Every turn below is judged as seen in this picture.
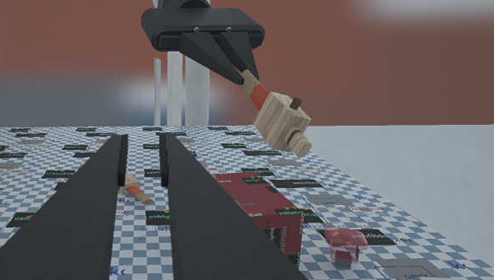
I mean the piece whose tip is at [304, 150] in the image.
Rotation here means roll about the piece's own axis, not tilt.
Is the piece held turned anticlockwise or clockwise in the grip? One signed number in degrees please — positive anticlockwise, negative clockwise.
-15.5
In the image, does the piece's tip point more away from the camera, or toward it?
toward
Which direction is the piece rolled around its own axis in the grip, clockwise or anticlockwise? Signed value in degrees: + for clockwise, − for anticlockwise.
+15.5
